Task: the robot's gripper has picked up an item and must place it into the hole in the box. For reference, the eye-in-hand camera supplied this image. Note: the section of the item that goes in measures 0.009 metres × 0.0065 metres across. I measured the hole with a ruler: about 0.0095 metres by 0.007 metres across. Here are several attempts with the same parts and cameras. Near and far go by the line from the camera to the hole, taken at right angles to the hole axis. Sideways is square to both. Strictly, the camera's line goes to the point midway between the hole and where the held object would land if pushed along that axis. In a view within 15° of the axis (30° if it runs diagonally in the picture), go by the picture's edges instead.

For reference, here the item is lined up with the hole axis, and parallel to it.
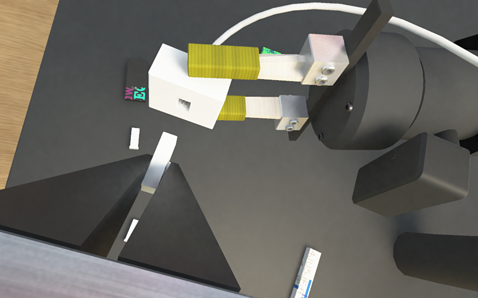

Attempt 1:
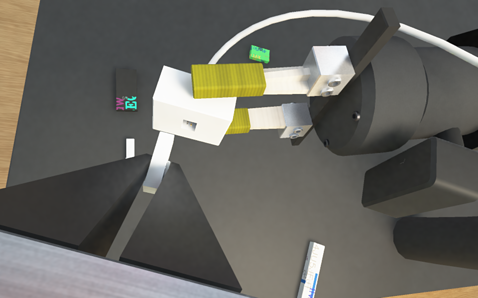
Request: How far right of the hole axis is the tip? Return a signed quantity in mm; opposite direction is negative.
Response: -8.6
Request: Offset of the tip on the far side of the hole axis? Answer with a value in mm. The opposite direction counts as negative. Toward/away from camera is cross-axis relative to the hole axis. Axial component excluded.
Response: -0.3
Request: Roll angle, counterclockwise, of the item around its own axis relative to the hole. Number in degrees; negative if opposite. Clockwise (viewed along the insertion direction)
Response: 0
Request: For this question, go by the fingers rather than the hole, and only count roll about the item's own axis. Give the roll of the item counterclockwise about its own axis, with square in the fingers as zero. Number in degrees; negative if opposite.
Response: 0
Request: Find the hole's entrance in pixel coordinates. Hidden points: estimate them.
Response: x=188, y=125
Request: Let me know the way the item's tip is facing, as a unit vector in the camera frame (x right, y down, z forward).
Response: [0.14, -0.89, 0.43]

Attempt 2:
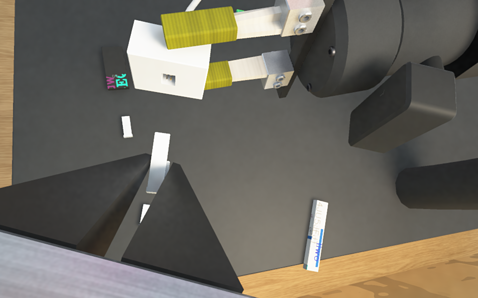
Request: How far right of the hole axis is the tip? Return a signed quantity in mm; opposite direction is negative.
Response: 1.7
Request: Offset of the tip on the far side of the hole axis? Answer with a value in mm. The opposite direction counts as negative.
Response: -0.9
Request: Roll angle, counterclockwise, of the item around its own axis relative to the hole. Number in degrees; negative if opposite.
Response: -3
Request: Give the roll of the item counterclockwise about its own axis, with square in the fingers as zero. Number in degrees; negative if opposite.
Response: -2
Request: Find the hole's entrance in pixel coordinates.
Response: x=168, y=79
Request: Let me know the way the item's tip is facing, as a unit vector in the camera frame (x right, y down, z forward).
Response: [0.07, -0.97, 0.23]

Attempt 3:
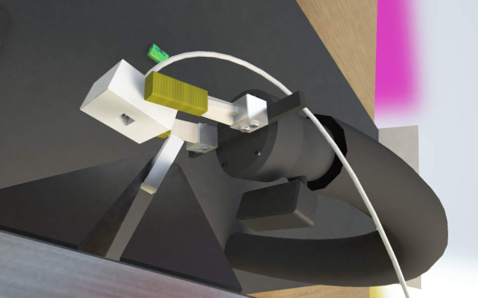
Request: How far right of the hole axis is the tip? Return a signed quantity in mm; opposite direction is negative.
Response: 25.6
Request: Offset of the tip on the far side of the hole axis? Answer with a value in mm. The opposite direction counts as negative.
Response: -16.5
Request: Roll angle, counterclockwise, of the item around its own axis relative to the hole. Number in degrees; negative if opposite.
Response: 16
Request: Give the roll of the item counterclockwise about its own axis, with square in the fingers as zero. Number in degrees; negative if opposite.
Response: -16
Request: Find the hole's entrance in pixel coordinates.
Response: x=124, y=119
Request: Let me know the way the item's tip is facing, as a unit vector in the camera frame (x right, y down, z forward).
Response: [0.32, -0.79, 0.52]
